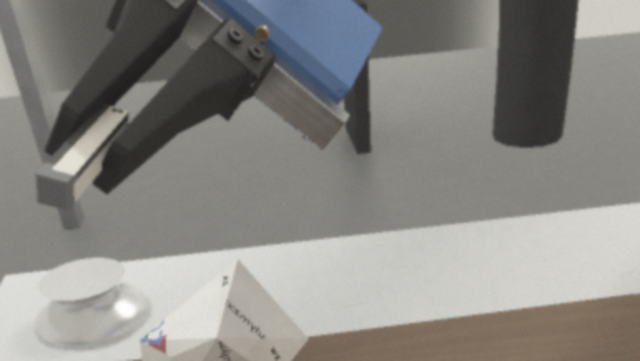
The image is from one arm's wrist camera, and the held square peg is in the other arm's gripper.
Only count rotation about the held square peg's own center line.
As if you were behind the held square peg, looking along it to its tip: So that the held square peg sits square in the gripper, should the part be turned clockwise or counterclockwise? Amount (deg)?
23 degrees counterclockwise
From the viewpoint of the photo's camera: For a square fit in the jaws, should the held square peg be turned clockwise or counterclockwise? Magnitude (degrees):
23 degrees clockwise
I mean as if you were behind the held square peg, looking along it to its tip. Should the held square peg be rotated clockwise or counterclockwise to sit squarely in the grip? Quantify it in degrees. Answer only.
23 degrees counterclockwise
